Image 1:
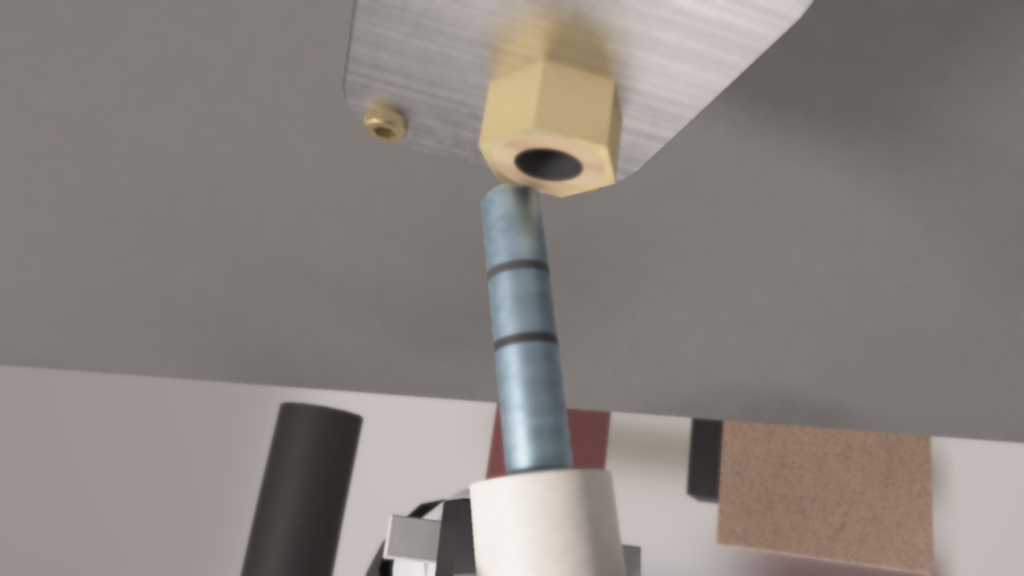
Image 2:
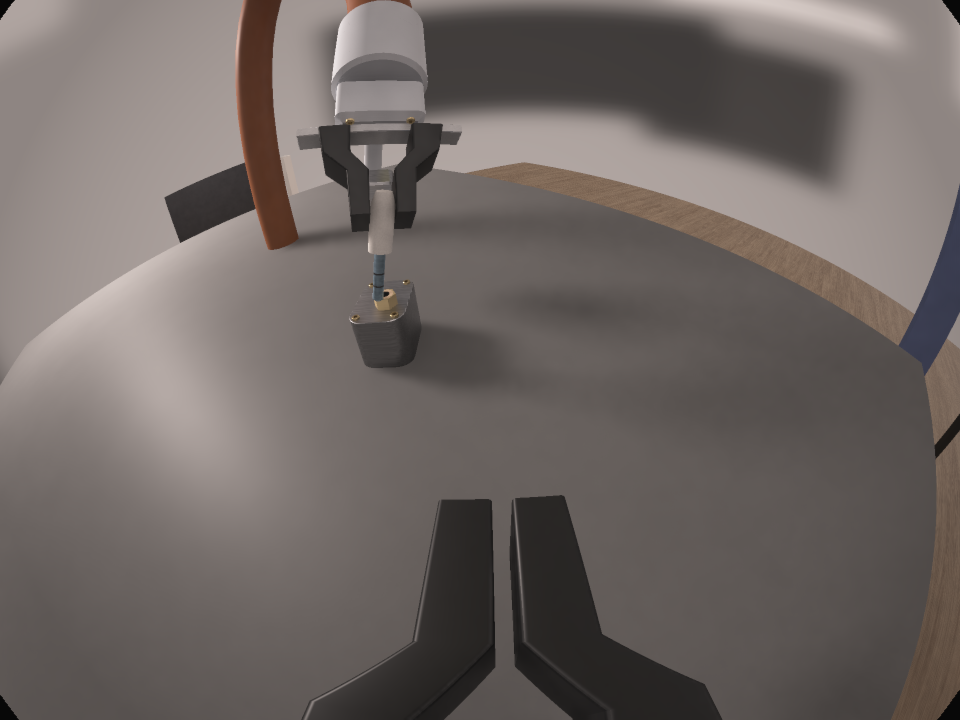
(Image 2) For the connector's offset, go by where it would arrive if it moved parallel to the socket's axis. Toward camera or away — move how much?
5.8 mm away from the camera.
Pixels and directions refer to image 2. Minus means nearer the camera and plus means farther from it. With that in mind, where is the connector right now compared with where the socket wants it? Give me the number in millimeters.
-5.8 mm
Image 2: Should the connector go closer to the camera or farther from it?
Farther
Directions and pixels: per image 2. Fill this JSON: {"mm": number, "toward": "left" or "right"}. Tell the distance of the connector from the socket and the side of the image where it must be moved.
{"mm": 4.2, "toward": "right"}
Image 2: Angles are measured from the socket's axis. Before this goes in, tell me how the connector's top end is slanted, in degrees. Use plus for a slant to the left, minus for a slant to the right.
-14°
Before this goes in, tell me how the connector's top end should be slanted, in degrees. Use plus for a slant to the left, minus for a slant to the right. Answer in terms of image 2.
+14°
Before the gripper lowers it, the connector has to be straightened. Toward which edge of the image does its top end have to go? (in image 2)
Left
